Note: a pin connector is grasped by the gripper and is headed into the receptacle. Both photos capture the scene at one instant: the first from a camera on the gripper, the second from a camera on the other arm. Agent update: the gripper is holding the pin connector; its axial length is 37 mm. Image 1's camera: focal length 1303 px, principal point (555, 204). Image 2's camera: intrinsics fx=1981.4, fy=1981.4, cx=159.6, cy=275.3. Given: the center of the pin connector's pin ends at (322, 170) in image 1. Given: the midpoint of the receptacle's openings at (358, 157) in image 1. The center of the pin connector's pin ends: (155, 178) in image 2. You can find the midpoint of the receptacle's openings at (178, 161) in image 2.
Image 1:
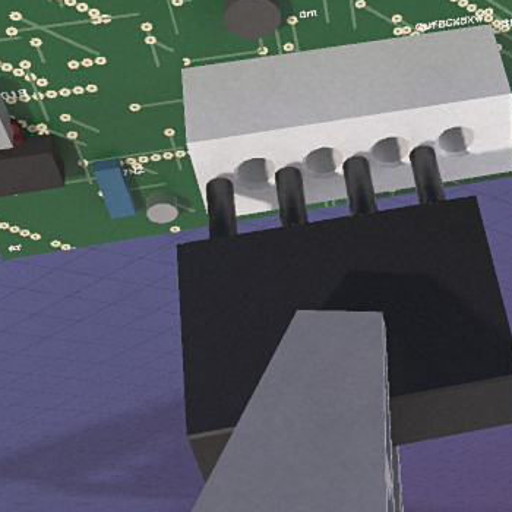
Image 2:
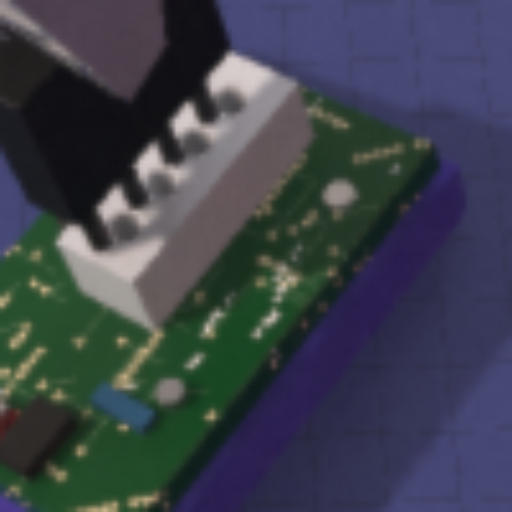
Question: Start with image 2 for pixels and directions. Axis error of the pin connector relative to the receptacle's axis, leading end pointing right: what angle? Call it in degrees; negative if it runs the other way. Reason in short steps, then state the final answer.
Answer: Leading end at (155, 178)
10 mm back along its center line: (135, 133)
If it were straight, that would be at (136, 134)
The difference has a component of 0.8 px left
At about 7.6 px/mm, that's 0.8 / 7.6 = 0.1 mm
Its tail end leans asin(0.1 / 10) = 1° that way, so its leading end points right
Answer: 1
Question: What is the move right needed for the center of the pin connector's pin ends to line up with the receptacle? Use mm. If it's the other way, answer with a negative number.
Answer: 3.8
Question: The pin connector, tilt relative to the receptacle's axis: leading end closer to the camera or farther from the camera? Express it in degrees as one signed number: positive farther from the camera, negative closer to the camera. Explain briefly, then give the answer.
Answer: Leading end at (155, 178)
10 mm back along its center line: (135, 133)
If it were straight, that would be at (136, 134)
The difference has a component of 0.8 px farther from the camera
At about 5.74 px/mm, that's 0.8 / 5.74 = 0.1 mm
Its tail end leans asin(0.1 / 10) = 1° that way, so its leading end points closer to the camera
Answer: -1
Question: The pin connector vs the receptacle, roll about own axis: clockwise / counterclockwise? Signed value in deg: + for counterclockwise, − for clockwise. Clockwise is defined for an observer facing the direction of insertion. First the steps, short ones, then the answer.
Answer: Across its leading end, its midline runs from (94, 250) to (214, 109)
Matched to the receptacle, that would run from (94, 250) to (214, 109)
So it's rolled about 0°
Answer: 0
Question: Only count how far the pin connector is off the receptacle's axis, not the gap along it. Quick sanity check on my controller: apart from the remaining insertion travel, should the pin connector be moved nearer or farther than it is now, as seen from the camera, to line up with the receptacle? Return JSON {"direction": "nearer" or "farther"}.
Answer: {"direction": "farther"}
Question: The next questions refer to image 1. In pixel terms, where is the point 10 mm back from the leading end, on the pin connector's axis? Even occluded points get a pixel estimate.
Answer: (331, 233)
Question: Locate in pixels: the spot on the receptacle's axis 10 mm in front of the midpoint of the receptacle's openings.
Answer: (369, 220)
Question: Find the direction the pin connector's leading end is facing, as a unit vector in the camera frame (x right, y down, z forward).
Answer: [-0.23, -0.74, 0.64]
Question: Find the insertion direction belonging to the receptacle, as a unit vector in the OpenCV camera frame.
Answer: [-0.23, -0.75, 0.63]
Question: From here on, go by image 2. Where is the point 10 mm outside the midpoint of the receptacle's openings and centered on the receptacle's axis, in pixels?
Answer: (160, 116)
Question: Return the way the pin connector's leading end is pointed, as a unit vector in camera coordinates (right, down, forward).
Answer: [0.26, 0.56, 0.79]
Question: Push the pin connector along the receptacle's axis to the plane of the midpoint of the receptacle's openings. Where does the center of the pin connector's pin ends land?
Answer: (157, 184)
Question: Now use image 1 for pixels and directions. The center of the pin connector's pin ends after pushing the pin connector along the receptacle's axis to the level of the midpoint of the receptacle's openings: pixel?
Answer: (320, 162)
